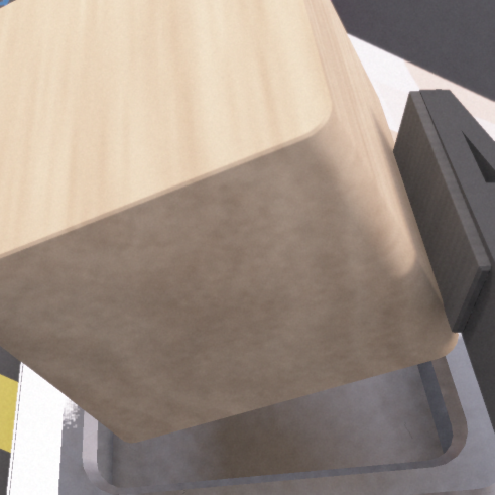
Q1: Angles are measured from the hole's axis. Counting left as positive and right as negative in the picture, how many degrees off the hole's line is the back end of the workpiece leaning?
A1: 20°

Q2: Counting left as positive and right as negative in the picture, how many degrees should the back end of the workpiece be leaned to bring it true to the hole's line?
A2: -20°

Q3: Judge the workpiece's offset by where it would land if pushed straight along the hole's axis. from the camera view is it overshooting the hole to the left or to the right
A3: to the right
